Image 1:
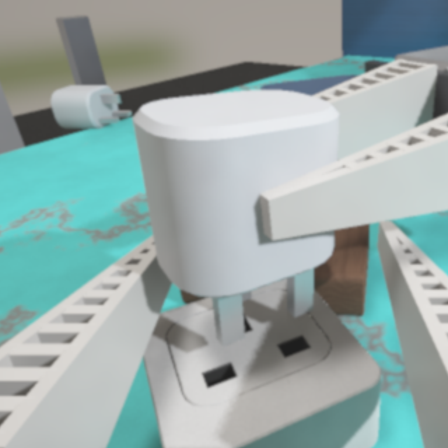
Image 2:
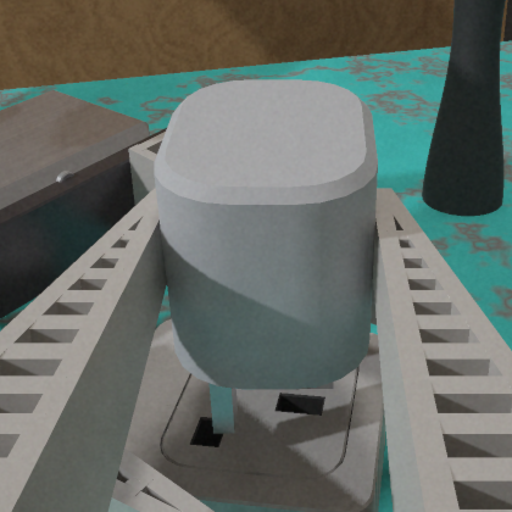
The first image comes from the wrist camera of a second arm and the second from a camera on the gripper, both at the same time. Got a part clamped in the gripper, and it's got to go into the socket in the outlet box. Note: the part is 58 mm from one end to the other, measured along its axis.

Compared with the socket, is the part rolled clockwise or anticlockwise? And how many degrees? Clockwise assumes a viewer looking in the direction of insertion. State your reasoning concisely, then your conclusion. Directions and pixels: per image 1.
Across its bottom, its midline runs from [205, 324] to [291, 292]
Matched to the socket, that would run from [203, 320] to [294, 295]
So it's rolled about 8° anticlockwise
=> anticlockwise, 8°

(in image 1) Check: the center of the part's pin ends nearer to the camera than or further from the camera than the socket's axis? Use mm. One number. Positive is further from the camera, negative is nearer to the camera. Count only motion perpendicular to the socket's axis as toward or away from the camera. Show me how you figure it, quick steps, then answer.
Image 1: bottom at [251, 307], socket at [246, 338]
Image 2: bottom at [277, 383], socket at [265, 400]
Let g be the gap along the axis, d the offset away from image 1's camera, and s the offset to the right in image 1
s ≈ 2.7 mm
In image 1 it looks 8.6 mm out along the axis: 0.74 g + 0.68 d - 0.01 s = 8.6
In image 2 it looks 3.3 mm out along the axis: 0.77 g - 0.29 d - 0.57 s = 3.3
Solving: g = 7.8 mm, d = 4.1 mm
=> +4.1

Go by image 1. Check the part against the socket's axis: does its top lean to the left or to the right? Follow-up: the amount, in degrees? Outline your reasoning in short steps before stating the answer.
Bottom at [251, 307]
50 mm back along its center line: [240, 139]
If it were straight, that would be at [227, 142]
The difference has a component of 13.8 px to the right
At about 4.24 px/mm, that's 13.8 / 4.24 = 3.3 mm
Its top leans asin(3.3 / 50) = 4° that way, so its bottom points to the left
=> right, 4°
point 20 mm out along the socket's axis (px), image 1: [237, 284]
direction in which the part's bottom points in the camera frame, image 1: [-0.01, 0.88, 0.47]
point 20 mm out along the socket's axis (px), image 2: [262, 323]
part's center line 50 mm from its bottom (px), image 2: [270, 168]
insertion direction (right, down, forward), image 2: [0.00, 0.89, 0.46]
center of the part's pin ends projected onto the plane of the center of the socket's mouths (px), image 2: [278, 413]
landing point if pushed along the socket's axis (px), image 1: [254, 327]

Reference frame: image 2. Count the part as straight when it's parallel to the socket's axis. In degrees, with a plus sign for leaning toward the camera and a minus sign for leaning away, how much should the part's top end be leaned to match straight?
-4°

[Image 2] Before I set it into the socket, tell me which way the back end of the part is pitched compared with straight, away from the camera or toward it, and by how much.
Toward the camera by 4°

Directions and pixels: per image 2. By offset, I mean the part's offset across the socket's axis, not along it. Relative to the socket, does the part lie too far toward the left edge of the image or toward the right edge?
It lies too far toward the right edge.
